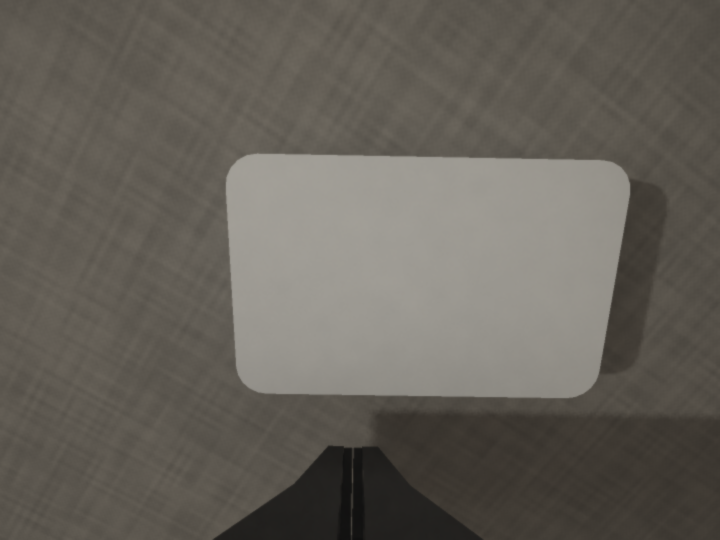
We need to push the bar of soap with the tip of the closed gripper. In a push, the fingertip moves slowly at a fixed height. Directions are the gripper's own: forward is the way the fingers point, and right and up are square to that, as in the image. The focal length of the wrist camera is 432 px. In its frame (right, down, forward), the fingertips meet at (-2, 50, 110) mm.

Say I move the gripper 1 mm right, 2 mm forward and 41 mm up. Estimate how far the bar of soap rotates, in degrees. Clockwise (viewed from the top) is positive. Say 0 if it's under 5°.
10

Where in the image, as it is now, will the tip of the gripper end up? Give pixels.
(360, 316)

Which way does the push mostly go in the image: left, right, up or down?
up

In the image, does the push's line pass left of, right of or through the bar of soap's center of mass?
Left of it
